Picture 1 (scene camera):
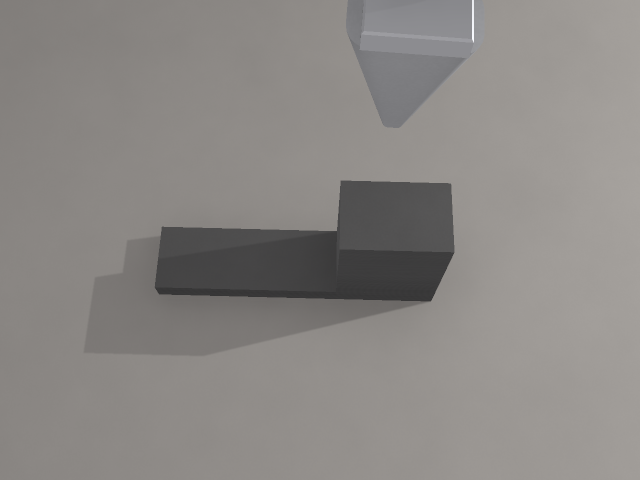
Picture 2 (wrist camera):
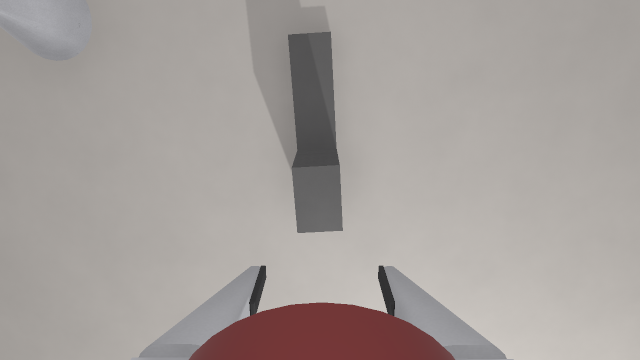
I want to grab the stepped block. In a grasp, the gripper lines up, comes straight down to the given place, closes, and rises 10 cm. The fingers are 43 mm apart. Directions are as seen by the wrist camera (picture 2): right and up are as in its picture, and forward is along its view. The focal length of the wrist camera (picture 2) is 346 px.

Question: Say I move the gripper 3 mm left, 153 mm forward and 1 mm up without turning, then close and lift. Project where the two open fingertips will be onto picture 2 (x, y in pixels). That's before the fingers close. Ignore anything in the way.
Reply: (291, 221) and (343, 221)

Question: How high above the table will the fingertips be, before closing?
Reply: 32 mm

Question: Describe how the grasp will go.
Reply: It slips out as the fingers close.

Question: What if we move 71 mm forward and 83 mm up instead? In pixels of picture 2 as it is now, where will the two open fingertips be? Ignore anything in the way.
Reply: (285, 98) and (357, 98)

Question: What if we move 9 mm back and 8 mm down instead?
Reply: (262, 299) and (382, 299)

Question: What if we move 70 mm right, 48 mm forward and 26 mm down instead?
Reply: (413, 297) and (495, 297)

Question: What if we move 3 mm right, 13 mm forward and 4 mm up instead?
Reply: (278, 252) and (379, 252)

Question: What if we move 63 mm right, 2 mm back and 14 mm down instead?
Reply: (432, 308) and (545, 308)

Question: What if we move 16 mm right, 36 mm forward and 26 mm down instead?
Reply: (311, 306) and (399, 306)

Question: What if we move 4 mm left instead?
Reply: (255, 271) and (367, 271)

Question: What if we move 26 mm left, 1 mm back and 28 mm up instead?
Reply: (198, 199) and (311, 199)
